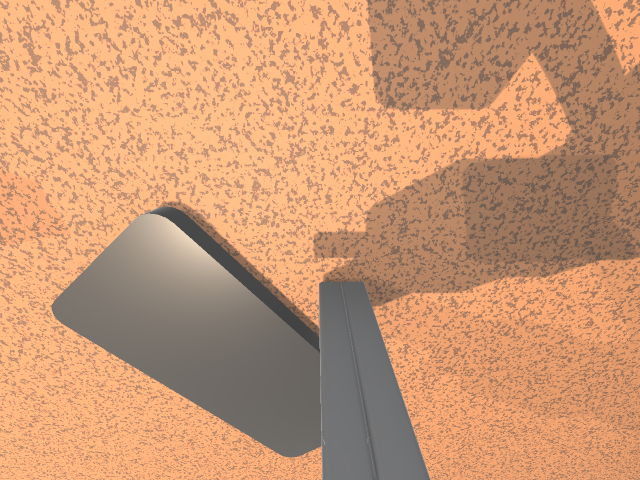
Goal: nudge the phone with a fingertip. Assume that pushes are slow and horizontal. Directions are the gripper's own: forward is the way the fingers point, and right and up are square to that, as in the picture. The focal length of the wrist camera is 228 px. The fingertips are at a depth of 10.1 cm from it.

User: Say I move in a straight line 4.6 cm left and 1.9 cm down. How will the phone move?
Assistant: It slides, and turns counterclockwise by about 15° (seen from above).
